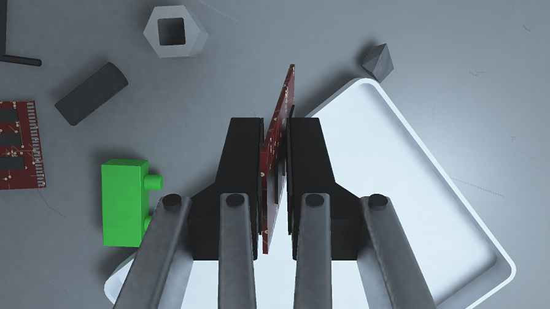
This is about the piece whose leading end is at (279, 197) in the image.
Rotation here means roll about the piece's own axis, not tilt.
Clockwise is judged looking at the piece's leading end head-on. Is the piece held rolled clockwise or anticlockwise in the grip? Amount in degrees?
10° anticlockwise
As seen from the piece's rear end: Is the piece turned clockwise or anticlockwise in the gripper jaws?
clockwise
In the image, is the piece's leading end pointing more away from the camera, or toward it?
away
